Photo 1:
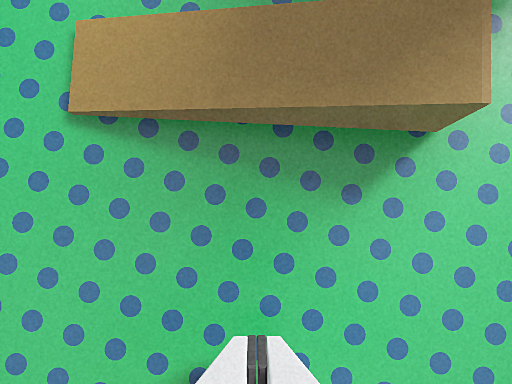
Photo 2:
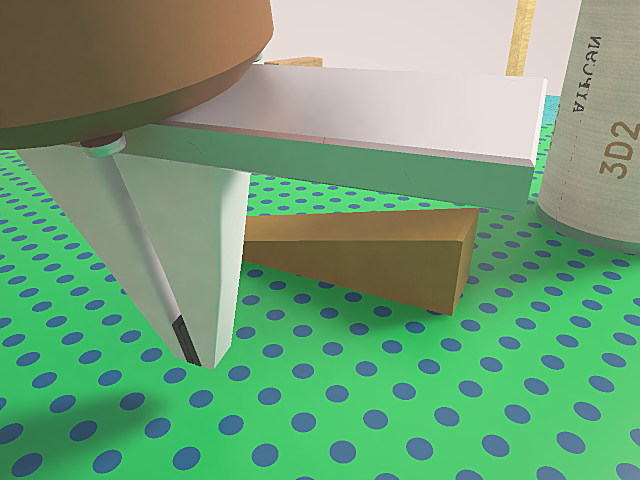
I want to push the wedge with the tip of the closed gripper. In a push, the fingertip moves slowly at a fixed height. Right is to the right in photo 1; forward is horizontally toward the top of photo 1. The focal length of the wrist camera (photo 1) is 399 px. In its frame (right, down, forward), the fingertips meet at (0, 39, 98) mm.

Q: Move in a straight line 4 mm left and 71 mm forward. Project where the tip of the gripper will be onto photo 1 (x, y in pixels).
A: (242, 67)

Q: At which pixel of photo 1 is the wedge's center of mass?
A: (308, 67)

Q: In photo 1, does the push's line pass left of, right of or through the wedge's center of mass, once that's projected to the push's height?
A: Left of it

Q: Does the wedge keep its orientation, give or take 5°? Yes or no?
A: No
